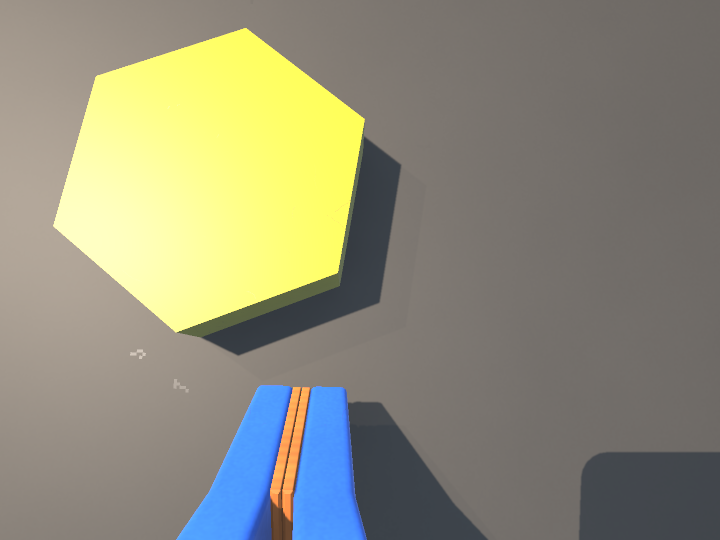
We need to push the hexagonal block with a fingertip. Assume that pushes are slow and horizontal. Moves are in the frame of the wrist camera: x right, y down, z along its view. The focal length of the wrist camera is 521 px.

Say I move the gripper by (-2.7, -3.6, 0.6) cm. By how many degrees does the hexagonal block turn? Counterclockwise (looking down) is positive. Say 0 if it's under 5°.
-26
